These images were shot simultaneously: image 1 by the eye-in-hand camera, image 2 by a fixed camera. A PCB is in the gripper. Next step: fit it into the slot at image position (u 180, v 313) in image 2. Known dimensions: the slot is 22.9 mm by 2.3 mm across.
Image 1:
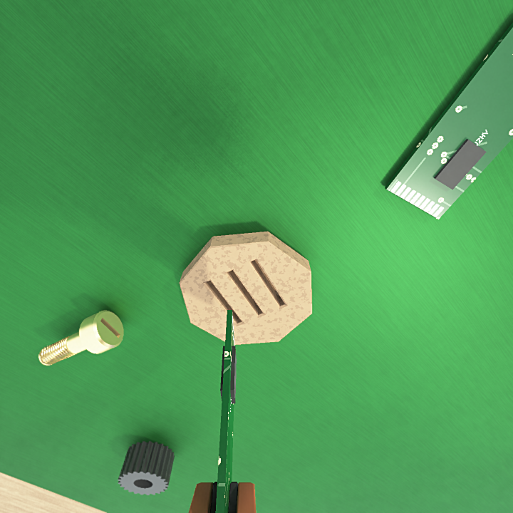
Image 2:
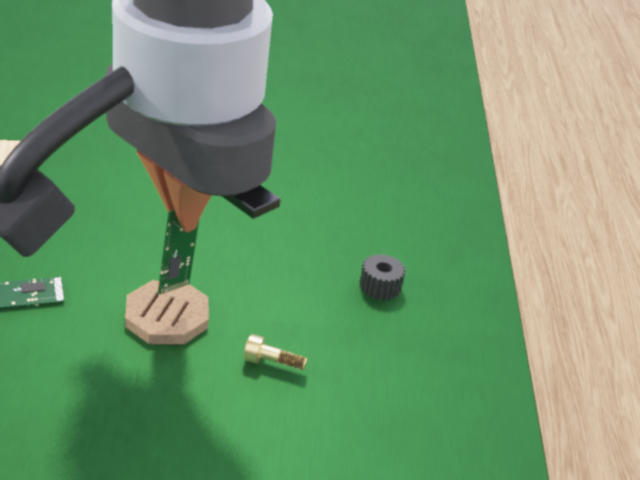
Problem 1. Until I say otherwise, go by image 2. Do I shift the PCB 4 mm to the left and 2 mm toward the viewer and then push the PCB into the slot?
Not yet. That move goes the wrong way. Swing the PCB's tail end 5° to the left and 6° toward the viewer, pivoting on its tip. Roll it 28° anticlockwise, as seen from its tail end. Move the PCB 4 mm to the right and 2 mm toward the viewer. Then push it straight in.
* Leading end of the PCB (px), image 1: (231, 331)
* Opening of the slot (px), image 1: (224, 304)
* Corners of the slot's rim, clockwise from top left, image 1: (204, 283), (209, 281), (242, 322), (236, 324)
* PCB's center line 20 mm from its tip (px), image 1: (229, 390)
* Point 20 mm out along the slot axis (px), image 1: (218, 345)
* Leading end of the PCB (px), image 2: (173, 289)
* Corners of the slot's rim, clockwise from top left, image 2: (186, 300), (189, 301), (174, 325), (170, 324)
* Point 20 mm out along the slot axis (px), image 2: (181, 286)
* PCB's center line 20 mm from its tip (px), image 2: (177, 260)
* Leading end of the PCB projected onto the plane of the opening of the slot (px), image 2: (172, 311)
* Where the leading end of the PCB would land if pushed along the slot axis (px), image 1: (234, 299)
